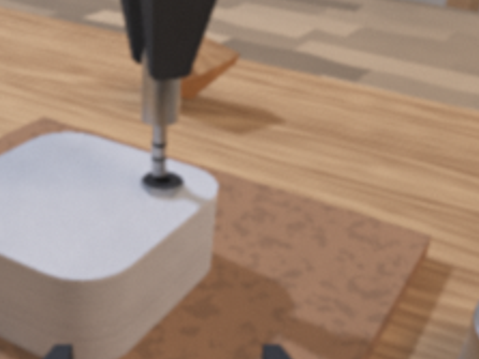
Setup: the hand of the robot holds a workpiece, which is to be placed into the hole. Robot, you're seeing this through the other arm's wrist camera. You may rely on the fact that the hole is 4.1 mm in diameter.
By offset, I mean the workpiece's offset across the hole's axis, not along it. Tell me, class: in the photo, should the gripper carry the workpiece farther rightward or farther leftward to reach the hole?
It should carry it farther rightward.

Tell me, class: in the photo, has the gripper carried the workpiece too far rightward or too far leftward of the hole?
It has carried it too far leftward.

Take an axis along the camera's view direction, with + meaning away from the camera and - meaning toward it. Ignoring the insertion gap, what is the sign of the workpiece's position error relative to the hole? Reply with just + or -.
+

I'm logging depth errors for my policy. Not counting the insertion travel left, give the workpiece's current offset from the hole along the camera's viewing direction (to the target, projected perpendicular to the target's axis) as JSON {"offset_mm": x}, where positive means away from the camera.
{"offset_mm": 2}

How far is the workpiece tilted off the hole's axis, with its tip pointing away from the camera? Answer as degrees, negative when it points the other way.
-2.2

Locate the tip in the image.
[158, 175]

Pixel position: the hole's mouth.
[162, 180]

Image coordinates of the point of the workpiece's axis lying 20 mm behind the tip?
[160, 93]

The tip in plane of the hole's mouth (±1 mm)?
yes

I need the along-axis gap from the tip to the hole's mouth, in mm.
0 mm

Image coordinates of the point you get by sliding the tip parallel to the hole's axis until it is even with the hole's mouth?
[158, 176]

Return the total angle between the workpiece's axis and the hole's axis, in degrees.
2.5°
